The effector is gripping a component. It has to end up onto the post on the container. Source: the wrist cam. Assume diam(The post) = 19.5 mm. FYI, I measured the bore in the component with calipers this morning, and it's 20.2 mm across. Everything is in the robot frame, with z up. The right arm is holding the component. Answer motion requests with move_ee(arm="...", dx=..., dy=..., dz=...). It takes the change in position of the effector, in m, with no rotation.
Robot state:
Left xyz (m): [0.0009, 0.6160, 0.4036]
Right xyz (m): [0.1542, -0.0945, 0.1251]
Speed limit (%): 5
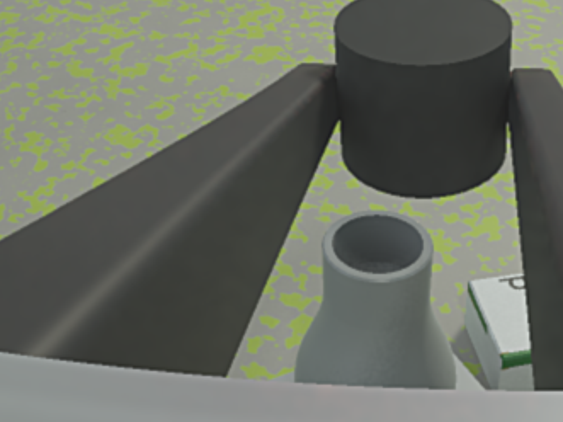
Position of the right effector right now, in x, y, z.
[0.1542, -0.0945, 0.1251]
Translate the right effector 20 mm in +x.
move_ee(arm="right", dx=0.0200, dy=0.0000, dz=0.0000)
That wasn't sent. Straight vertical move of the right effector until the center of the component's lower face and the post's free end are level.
move_ee(arm="right", dx=0.0000, dy=0.0000, dz=-0.0281)
